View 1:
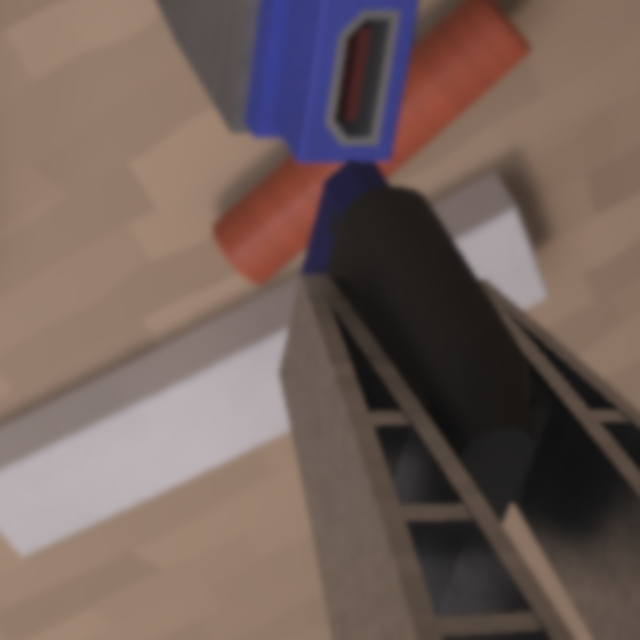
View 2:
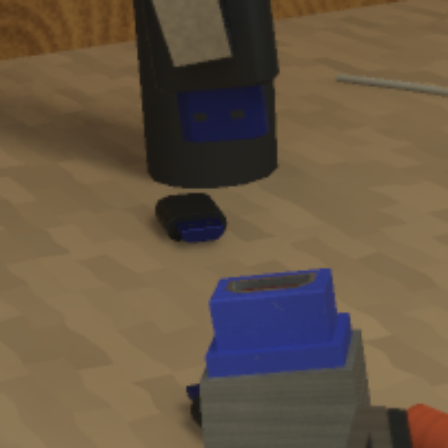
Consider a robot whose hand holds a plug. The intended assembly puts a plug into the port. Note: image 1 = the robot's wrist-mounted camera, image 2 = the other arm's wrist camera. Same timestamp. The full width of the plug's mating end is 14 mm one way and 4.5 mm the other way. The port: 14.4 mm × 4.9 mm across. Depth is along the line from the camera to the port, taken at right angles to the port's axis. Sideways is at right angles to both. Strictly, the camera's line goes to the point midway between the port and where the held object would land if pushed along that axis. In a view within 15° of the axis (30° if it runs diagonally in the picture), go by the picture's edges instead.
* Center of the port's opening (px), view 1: [360, 79]
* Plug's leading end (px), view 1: [334, 226]
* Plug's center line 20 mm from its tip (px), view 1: [406, 362]
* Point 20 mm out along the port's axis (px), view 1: [429, 168]
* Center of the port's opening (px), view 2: [270, 283]
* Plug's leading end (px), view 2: [225, 137]
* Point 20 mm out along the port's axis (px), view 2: [253, 177]
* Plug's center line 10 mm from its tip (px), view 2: [216, 76]
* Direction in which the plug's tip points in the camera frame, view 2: [0.13, 0.89, 0.43]
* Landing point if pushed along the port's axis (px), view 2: [255, 314]
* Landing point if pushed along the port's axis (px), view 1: [237, 74]

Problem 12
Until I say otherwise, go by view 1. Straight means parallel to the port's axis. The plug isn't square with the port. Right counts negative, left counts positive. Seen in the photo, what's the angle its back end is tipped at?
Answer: 2°

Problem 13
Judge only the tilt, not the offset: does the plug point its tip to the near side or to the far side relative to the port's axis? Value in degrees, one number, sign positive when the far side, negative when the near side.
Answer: -1

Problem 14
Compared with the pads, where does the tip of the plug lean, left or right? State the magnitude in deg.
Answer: 1° right

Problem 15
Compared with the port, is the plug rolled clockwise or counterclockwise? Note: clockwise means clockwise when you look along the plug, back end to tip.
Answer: Clockwise

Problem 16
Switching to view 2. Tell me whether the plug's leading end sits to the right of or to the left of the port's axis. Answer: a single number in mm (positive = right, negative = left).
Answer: -4

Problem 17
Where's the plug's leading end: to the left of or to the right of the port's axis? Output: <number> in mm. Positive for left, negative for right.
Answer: 4
